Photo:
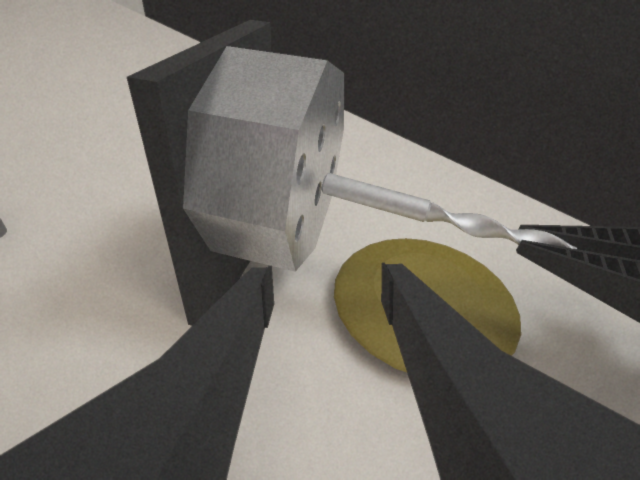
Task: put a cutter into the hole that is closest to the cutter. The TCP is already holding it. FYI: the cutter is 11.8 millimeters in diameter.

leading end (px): (324, 182)
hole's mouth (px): (318, 193)
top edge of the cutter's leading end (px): (326, 174)
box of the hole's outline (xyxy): [315, 182, 321, 204]
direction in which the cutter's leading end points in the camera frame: [-0.94, -0.29, 0.20]
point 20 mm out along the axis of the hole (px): (352, 200)
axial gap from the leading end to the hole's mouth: 3.8 mm
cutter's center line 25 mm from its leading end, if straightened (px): (369, 191)
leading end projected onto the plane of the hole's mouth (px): (318, 181)

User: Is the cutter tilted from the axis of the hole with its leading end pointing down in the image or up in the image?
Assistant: up

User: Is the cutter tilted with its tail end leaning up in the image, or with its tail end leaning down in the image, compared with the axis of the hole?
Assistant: down

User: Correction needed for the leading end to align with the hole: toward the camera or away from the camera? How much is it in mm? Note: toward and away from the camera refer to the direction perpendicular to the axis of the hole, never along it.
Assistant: Can't tell exactly from this view: somewhere between 1.0 mm toward and 11.0 mm away. A closer look or another angle would help.
